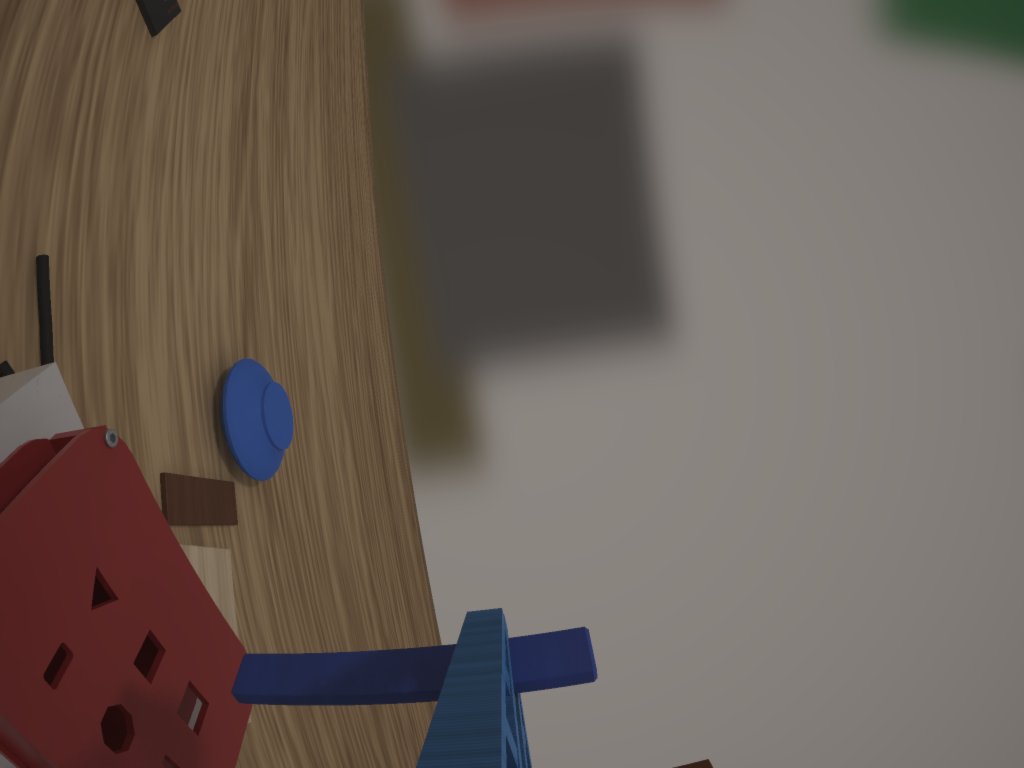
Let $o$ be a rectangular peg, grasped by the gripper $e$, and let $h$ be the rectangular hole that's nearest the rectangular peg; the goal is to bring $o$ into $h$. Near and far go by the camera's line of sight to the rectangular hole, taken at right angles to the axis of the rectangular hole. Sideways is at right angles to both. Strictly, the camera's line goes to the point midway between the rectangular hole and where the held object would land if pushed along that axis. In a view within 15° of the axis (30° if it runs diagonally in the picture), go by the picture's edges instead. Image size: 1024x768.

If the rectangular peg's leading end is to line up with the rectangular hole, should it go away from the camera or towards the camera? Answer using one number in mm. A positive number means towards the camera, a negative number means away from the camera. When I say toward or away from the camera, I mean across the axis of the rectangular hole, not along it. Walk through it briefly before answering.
Tip at (239, 678), rectangular hole at (59, 665)
Gap along the axis ≈ 43.8 mm
Pushed straight in, it lands at (61, 661)
Its miss has a component of 2.2 px away from the camera
Scale that way ≈ 3.57 px/mm
Offset = 2.2 / 3.57 = 0.6 mm
Answer: 0.6
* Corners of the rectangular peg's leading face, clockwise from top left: (242, 656), (248, 664), (236, 700), (230, 692)
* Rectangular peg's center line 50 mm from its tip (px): (554, 659)
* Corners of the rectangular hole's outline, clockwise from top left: (63, 640), (75, 655), (55, 691), (42, 677)
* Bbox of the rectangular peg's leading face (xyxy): [230, 656, 248, 700]
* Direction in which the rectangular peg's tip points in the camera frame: [-0.99, 0.15, 0.01]
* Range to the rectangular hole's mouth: 12.6 cm
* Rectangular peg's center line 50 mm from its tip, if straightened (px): (554, 659)
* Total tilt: 0 degrees
